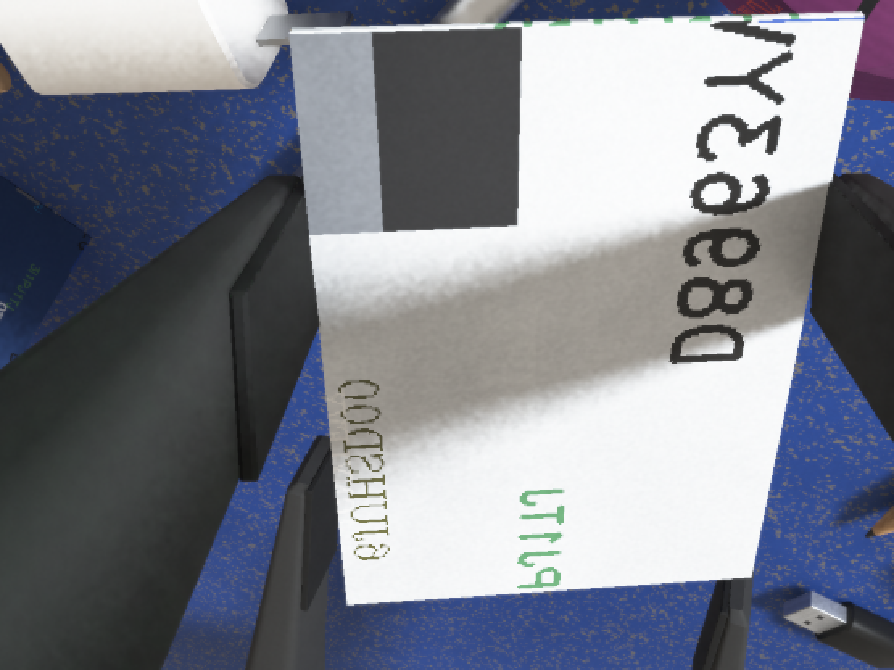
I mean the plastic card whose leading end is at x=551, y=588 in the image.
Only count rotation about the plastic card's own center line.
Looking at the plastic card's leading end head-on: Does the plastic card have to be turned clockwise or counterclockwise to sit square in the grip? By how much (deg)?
4.9° counterclockwise

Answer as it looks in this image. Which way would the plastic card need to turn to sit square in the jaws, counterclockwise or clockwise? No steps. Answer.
clockwise

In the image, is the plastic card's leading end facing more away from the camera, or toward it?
away

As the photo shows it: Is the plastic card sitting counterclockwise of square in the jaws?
yes
